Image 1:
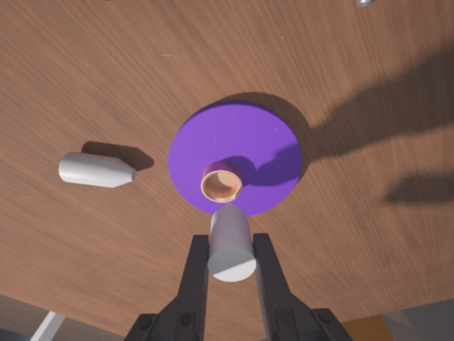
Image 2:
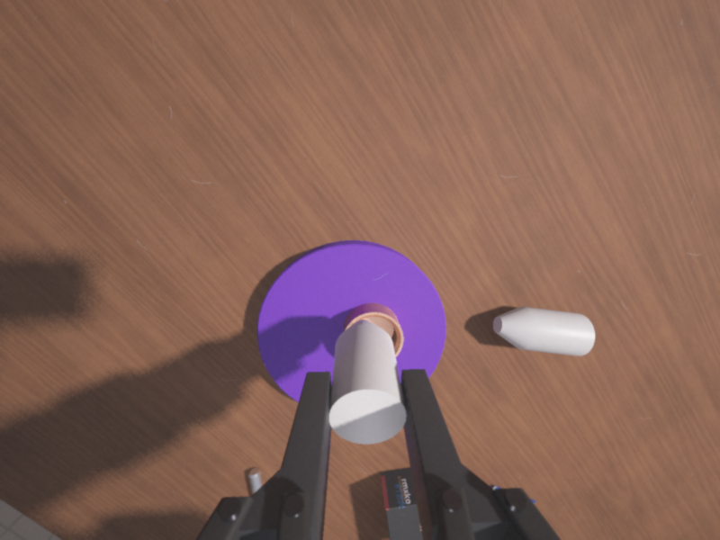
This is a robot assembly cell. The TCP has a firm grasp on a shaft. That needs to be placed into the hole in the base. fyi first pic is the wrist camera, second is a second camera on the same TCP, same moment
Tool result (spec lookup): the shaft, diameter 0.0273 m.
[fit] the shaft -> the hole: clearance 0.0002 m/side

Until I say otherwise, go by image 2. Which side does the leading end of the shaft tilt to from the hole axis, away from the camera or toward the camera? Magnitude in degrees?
Toward, 8.9°

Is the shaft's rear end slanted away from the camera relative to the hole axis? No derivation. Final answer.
Yes

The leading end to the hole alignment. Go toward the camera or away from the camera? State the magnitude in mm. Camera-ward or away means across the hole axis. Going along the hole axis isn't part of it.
Away, 14.1 mm

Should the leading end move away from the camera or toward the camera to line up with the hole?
Away

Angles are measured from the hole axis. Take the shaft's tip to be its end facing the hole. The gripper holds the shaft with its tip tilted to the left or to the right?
The tip is tilted to the right.

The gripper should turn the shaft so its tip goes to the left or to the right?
So the tip goes to the left.
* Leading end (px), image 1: [229, 208]
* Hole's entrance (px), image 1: [221, 187]
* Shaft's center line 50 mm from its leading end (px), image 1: [231, 259]
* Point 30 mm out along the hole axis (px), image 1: [220, 214]
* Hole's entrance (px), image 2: [373, 340]
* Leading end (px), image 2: [363, 328]
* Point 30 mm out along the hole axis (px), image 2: [379, 371]
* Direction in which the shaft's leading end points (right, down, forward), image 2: [-0.02, -0.41, 0.91]
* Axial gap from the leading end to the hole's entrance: 10.7 mm
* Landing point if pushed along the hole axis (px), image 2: [362, 319]
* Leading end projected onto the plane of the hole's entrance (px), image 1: [229, 199]

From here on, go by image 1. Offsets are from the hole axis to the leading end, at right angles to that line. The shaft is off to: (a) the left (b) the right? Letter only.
b

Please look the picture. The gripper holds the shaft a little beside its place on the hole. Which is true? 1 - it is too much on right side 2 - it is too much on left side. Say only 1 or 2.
1
